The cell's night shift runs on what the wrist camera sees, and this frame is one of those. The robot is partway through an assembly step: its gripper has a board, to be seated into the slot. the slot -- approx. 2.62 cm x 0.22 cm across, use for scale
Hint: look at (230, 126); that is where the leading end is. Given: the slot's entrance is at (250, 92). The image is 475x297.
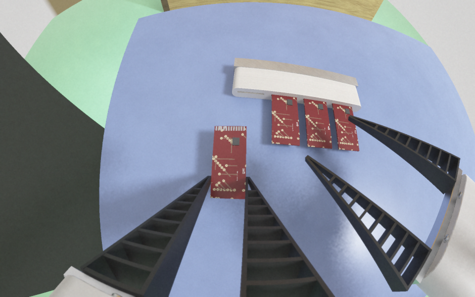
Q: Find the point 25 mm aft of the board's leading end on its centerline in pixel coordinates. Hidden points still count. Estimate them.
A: (229, 156)
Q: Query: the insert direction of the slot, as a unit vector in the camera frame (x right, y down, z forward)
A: [0.08, -0.94, 0.33]
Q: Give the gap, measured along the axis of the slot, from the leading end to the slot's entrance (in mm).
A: 43.7
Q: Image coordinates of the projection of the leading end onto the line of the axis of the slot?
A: (248, 134)
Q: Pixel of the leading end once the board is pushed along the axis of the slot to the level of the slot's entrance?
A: (235, 83)
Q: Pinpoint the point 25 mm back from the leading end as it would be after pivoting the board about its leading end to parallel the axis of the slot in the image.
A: (227, 156)
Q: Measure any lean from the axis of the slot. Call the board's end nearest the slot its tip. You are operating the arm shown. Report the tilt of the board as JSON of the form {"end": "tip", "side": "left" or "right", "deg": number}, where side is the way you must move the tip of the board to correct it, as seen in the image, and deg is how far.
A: {"end": "tip", "side": "right", "deg": 3}
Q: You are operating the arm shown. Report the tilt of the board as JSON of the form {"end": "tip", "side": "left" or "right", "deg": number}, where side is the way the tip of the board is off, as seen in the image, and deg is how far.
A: {"end": "tip", "side": "left", "deg": 3}
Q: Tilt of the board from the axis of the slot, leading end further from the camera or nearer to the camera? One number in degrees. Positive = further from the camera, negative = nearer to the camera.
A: -3
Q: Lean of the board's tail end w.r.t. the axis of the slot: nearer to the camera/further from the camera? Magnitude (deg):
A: 3° further
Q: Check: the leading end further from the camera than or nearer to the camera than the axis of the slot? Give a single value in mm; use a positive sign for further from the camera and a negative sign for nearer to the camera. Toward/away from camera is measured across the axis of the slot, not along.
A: -13.2
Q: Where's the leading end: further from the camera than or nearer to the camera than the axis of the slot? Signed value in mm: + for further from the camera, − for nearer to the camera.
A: -13.2
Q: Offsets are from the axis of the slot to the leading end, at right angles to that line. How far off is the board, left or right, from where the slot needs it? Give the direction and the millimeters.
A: 15.3 mm left
